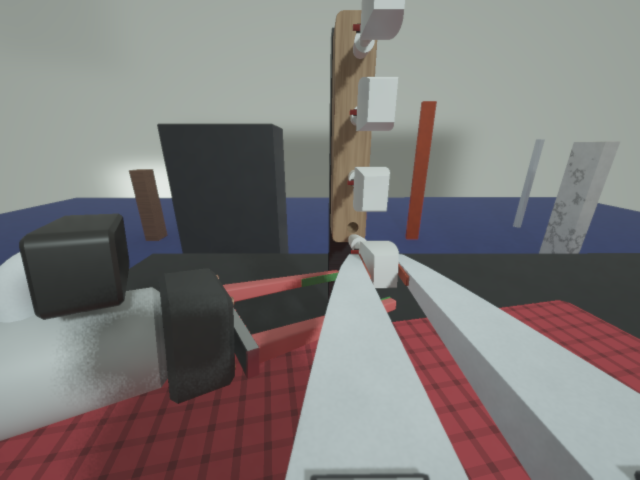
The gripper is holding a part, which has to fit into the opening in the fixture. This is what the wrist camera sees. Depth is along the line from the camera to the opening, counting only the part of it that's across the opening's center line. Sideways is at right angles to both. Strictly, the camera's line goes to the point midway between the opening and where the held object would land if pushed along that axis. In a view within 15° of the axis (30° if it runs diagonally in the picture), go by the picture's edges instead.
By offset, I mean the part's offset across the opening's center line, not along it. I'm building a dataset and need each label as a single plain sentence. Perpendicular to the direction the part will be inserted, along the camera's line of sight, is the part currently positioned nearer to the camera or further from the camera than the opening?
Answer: It is positioned further from the camera.
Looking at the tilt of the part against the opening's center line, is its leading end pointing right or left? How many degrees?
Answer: left, 7 degrees
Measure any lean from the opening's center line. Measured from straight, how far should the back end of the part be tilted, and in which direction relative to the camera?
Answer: 6°, away from the camera
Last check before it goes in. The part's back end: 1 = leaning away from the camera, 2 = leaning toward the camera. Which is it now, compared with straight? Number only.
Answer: 2
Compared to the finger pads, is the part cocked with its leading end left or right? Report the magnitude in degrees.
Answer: left, 4 degrees
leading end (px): [353, 239]
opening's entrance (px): [352, 227]
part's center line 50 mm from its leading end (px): [370, 256]
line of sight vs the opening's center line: 19 degrees
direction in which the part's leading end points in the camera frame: [-0.07, -0.20, 0.98]
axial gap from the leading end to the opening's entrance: 5 mm
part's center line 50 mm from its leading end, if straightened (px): [364, 268]
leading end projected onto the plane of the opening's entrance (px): [352, 237]
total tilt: 9 degrees
